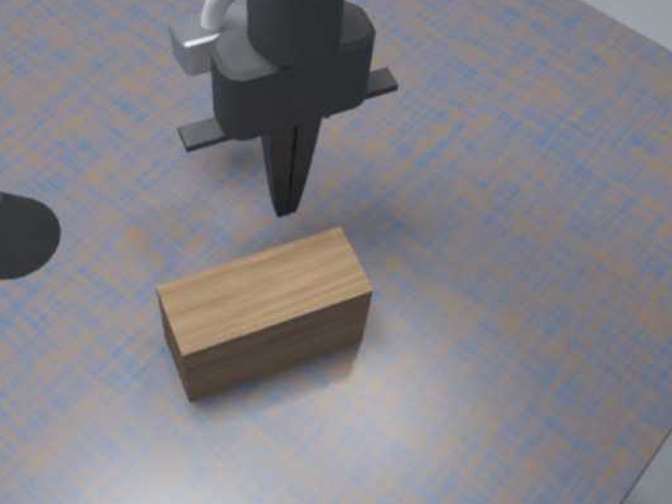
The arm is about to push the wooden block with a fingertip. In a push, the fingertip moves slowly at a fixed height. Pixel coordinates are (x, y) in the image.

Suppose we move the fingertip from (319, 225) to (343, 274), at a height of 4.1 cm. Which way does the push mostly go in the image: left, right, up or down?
down

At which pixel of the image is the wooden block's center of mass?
(264, 315)

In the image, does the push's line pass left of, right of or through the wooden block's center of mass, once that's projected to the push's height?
Right of it

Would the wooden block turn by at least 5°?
Yes
